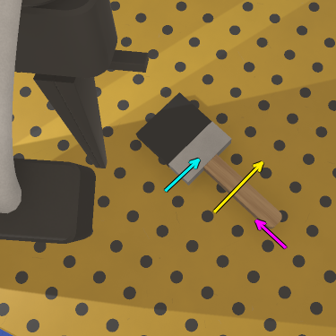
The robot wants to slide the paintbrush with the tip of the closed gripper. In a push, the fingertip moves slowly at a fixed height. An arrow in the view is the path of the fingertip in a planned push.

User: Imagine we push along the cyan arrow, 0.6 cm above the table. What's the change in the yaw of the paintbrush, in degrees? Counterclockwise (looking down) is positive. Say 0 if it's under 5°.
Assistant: 0
